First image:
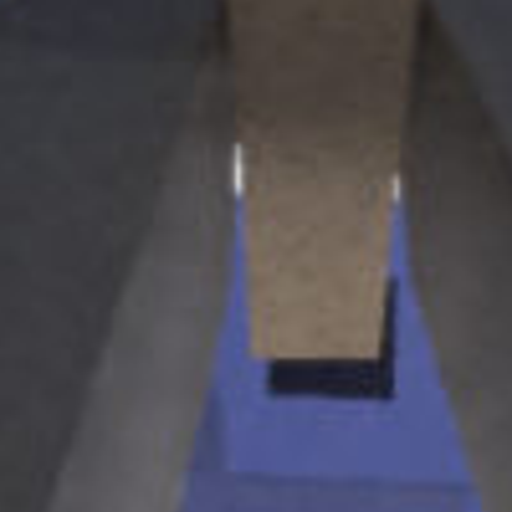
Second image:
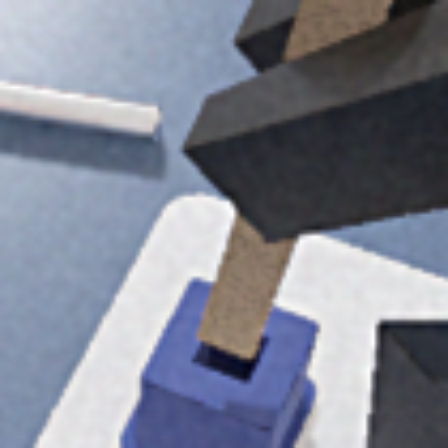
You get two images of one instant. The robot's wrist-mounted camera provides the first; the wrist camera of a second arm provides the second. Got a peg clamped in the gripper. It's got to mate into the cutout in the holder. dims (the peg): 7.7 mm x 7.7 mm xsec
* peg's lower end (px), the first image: [314, 298]
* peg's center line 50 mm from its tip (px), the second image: [324, 65]
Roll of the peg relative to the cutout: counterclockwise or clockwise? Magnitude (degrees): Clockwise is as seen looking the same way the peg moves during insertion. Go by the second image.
counterclockwise, 3 degrees
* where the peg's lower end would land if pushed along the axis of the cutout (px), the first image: [313, 335]
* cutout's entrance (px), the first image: [331, 336]
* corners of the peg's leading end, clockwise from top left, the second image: [214, 294], [269, 315], [251, 361], [195, 339]
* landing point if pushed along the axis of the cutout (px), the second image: [227, 356]
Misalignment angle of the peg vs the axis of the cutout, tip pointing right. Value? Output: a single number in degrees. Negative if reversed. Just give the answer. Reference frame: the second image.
-5
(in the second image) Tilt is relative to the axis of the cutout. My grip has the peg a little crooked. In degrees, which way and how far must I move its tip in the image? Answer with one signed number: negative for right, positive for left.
-5°
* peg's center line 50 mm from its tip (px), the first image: [320, 25]
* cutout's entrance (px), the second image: [231, 349]
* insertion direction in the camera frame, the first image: [-0.01, 0.41, 0.91]
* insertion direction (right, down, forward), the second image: [0.02, 0.51, 0.86]
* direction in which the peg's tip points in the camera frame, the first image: [-0.01, 0.32, 0.95]
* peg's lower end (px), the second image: [232, 327]
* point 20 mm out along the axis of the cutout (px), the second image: [246, 260]
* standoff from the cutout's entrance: 6.9 mm
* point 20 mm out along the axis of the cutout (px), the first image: [336, 222]
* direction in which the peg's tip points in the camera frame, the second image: [-0.06, 0.48, 0.88]
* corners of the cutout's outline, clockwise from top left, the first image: [270, 272], [398, 278], [393, 401], [263, 395]
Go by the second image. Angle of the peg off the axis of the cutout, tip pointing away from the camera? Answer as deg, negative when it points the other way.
1
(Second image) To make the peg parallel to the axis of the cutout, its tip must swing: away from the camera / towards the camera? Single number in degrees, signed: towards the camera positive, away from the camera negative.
1
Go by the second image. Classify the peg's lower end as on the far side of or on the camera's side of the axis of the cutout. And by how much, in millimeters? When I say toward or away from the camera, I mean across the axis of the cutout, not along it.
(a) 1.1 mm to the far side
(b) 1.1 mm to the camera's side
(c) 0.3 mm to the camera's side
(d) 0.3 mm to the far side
b
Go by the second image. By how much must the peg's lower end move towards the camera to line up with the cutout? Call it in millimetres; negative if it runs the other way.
-1.1
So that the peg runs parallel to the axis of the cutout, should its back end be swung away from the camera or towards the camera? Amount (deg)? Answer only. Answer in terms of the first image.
away, 5 degrees
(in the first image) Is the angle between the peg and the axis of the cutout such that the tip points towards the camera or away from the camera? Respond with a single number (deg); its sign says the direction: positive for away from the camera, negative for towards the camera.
5
